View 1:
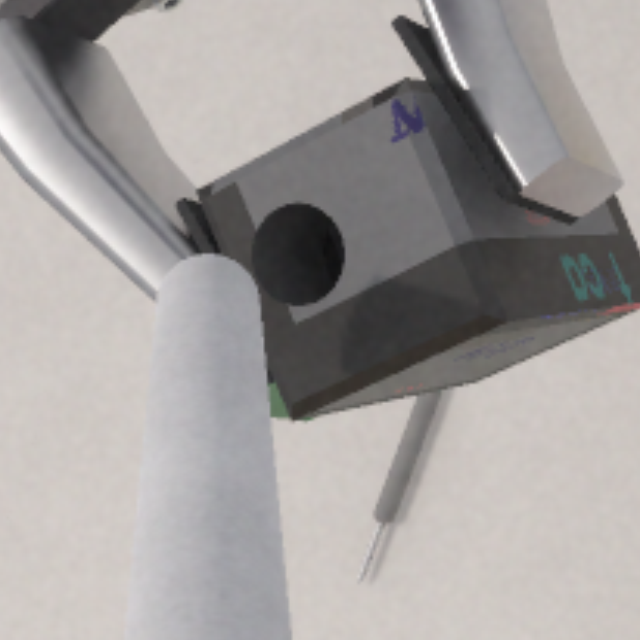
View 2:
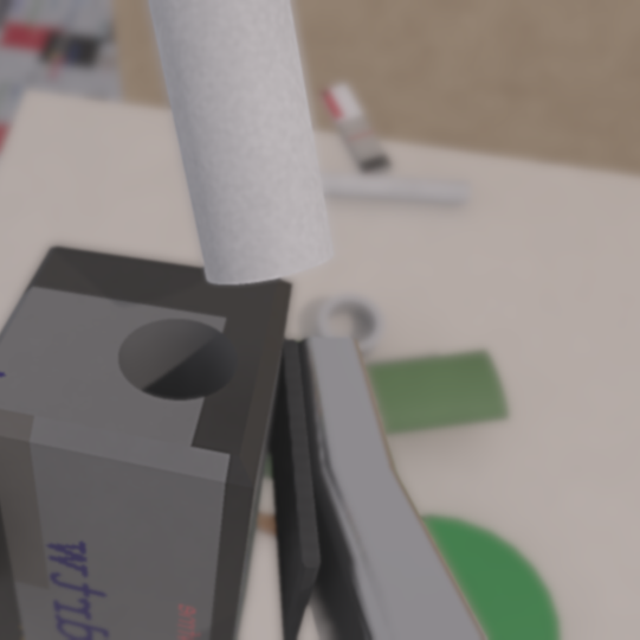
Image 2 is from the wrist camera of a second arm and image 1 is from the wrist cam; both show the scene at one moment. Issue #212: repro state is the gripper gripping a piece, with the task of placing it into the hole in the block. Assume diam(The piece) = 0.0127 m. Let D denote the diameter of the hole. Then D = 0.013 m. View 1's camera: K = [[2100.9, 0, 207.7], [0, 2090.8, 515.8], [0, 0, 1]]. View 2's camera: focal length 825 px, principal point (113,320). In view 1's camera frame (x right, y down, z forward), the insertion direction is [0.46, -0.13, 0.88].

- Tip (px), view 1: (208,304)
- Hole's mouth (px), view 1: (297,254)
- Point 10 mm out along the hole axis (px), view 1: (263,256)
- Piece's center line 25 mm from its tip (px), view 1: (208,358)
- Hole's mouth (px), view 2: (177,357)
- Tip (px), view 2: (269,265)
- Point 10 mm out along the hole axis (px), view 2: (180,284)
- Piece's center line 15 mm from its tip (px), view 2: (240,113)
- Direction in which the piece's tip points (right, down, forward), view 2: [0.23, 0.95, 0.22]
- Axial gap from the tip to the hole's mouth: 12 mm
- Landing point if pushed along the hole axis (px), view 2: (258,354)
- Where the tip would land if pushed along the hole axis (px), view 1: (251,300)

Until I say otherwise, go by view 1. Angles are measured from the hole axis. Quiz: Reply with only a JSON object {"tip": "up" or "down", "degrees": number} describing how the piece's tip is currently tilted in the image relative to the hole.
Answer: {"tip": "up", "degrees": 13.4}

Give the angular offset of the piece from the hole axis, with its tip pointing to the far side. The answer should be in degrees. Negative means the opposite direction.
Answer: 26.4

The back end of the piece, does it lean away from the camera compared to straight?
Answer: No

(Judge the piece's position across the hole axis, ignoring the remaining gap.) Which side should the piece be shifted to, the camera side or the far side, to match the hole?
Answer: The camera side, 7 mm.

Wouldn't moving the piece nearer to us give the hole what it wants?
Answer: Yes

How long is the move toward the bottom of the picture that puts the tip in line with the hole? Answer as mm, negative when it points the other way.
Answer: -5

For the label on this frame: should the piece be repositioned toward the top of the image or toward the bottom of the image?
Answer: Top

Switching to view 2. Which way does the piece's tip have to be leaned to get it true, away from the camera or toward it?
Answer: Away

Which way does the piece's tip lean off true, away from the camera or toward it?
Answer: Toward

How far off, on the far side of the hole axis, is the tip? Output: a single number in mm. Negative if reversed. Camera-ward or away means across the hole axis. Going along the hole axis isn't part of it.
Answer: 1
